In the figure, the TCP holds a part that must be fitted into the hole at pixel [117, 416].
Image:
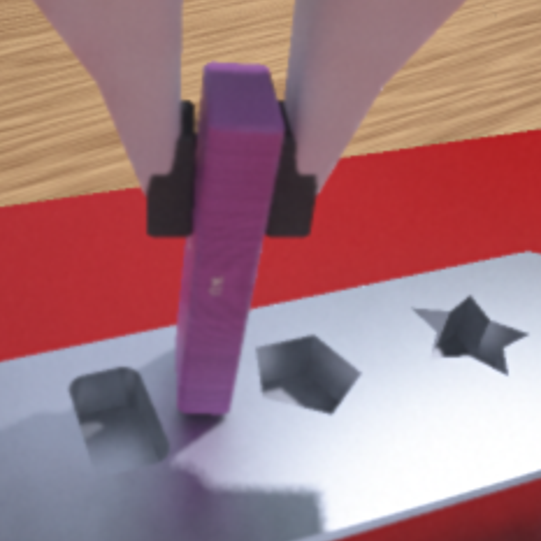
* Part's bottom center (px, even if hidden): (201, 375)
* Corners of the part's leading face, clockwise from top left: (177, 340), (221, 342), (227, 413), (179, 412)
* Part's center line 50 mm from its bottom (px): (240, 104)
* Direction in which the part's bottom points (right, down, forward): [-0.06, 0.73, 0.68]
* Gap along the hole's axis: 1.3 mm
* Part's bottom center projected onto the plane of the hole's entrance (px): (200, 381)
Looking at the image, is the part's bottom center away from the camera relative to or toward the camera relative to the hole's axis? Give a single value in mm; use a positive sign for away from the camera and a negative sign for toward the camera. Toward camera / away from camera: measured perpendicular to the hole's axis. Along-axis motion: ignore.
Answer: +8.6
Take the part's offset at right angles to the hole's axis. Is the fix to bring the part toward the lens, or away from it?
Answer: Toward the lens, 8.6 mm.
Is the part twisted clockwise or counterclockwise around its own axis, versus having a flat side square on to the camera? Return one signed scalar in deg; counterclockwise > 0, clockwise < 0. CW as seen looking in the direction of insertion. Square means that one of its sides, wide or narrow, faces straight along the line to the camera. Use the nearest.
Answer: +8.5
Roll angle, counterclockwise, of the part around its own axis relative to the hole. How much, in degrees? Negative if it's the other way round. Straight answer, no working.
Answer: -18.3
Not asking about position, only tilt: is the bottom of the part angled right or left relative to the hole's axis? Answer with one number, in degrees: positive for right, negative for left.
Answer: -1.7
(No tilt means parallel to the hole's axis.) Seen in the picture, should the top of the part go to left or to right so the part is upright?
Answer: left
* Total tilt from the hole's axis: 1.8 degrees
